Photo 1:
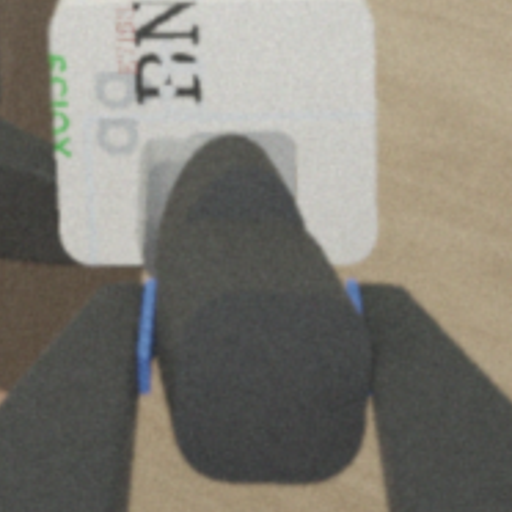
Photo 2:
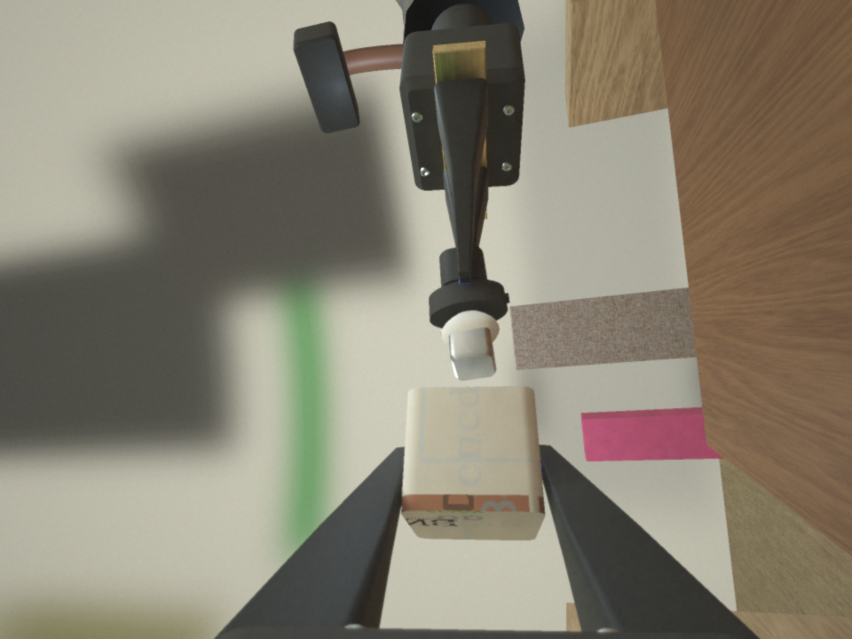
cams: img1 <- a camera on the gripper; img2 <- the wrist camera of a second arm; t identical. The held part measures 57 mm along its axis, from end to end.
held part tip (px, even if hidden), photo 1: (194, 190)
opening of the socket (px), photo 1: (240, 183)
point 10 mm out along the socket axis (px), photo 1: (241, 213)
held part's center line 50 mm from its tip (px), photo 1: (260, 358)
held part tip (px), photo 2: (474, 368)
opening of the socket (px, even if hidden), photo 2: (493, 418)
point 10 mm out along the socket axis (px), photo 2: (492, 391)
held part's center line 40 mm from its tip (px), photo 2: (465, 289)
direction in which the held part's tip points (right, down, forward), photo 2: [0.03, 0.75, -0.67]
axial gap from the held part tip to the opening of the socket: 16.5 mm
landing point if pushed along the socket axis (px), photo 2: (475, 411)
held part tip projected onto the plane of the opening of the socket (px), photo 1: (197, 142)
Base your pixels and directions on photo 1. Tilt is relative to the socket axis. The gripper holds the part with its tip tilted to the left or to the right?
The tip is tilted to the left.
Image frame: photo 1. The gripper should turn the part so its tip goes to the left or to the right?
So the tip goes to the right.
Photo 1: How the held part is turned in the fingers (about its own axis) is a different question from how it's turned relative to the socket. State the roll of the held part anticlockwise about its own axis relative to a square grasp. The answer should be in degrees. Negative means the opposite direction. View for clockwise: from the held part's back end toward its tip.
-5
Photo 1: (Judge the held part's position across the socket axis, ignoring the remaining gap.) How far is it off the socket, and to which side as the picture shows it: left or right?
6.2 mm to the left
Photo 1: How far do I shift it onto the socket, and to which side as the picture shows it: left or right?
6.2 mm to the right
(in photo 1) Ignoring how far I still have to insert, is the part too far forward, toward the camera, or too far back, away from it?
It's too far forward.
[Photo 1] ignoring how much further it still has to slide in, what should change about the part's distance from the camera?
make it farther
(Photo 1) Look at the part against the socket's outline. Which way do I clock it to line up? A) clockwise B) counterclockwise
B
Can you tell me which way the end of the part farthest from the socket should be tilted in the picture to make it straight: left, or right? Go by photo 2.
Right
